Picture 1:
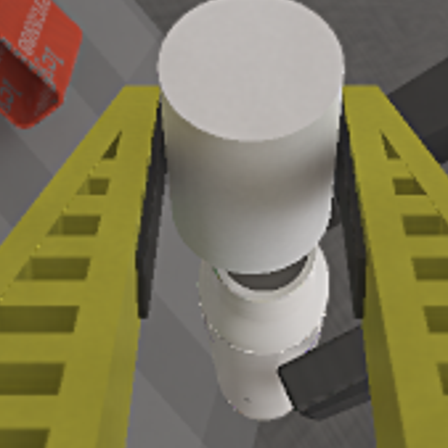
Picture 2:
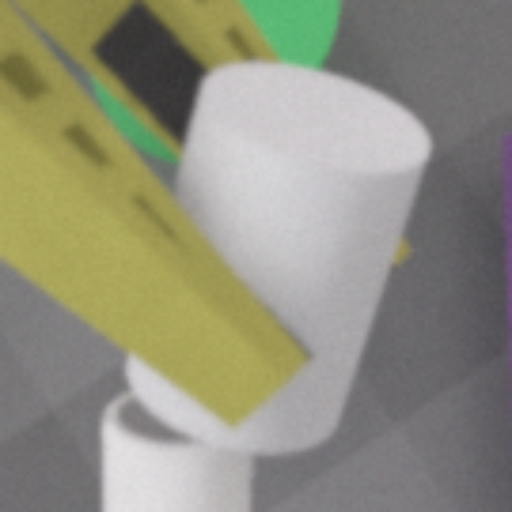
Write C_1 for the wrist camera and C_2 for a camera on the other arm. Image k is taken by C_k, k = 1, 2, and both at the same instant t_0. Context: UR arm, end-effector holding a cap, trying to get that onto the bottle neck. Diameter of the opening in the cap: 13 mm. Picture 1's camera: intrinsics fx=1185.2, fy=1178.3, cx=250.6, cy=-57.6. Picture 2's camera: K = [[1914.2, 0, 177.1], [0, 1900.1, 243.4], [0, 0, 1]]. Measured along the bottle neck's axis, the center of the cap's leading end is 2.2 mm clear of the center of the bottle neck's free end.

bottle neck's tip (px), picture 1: (263, 245)
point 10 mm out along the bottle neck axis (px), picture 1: (263, 220)
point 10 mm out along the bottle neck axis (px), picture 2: (177, 292)
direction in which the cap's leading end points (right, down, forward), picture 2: [-0.23, 0.85, 0.46]

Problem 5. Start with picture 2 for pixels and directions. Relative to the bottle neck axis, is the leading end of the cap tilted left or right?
left
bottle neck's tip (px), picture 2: (177, 414)
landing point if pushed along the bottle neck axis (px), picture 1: (251, 208)

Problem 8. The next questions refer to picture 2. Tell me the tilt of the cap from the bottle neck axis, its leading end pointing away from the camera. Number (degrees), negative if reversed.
7

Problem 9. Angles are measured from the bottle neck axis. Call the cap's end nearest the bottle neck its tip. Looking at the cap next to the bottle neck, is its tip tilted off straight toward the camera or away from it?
Its tip is tilted off away from the camera.
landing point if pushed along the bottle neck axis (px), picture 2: (232, 417)
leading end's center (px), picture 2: (232, 391)
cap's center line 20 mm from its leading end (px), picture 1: (251, 84)
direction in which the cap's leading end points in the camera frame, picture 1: [0.00, 0.68, 0.73]

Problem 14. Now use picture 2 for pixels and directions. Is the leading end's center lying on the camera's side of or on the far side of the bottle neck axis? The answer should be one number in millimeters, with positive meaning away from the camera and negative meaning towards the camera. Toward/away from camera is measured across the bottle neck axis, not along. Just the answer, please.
0
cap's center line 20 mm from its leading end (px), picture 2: (303, 156)
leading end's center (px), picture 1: (251, 202)

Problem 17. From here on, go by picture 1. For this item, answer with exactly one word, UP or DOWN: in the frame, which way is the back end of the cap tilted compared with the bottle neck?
UP
